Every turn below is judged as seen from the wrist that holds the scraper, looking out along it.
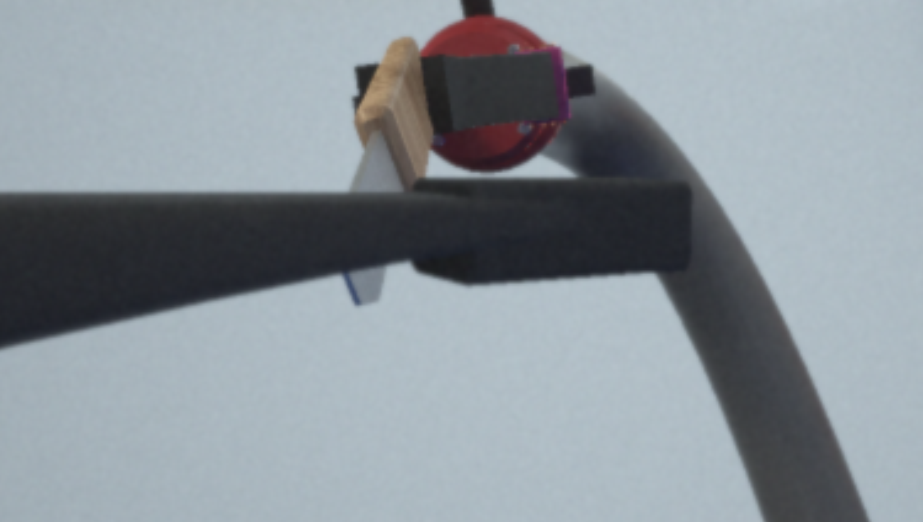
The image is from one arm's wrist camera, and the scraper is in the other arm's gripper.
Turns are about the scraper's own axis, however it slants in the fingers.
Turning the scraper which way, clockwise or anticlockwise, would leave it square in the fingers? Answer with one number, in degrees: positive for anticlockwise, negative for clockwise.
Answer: 8
